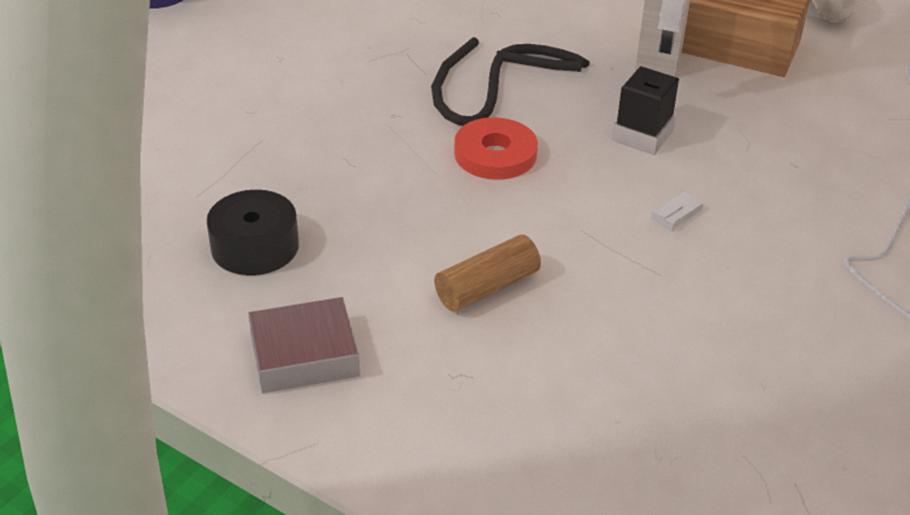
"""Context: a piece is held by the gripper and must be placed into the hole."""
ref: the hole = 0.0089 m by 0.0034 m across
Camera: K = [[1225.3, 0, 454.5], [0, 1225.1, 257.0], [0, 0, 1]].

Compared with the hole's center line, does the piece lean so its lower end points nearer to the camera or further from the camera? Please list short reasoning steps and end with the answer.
If it were straight, the piece would be seen about 58° from end-on
It's seen about 62° from end-on
Its top leans 62 - 58 = 4° further from the camera, so its lower end points nearer to the camera
=> nearer

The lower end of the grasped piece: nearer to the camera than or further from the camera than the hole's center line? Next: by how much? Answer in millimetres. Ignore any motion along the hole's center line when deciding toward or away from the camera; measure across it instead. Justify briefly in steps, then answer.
Lower end at [665, 52], hole at [651, 85]
Gap along the axis ≈ 4.2 mm
Pushed straight in, it lands at [664, 58]
Its miss has a component of 28.0 px further from the camera
Scale that way ≈ 0.98 px/mm
Offset = 28.0 / 0.98 = 28.6 mm
=> further, 28.6 mm

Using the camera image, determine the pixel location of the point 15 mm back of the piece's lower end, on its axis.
[669, 28]

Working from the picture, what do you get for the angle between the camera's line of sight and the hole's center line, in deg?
57°

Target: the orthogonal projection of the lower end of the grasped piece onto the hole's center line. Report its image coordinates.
[652, 79]

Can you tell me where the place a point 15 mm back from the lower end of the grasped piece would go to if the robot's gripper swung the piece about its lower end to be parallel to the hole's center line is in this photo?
[668, 29]
